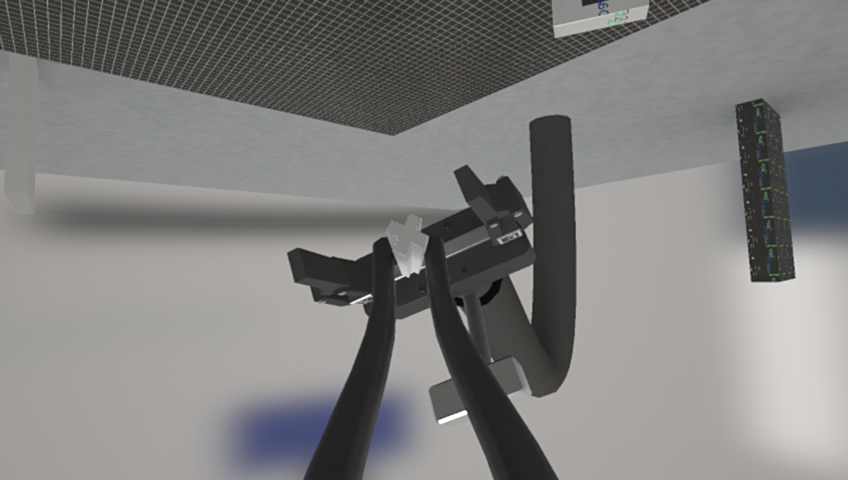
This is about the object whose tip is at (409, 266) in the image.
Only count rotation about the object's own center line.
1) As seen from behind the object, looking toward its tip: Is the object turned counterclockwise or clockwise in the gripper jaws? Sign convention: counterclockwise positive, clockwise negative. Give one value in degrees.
-29
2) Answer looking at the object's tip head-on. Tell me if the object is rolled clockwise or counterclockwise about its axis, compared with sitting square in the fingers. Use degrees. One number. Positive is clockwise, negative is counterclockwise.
-29
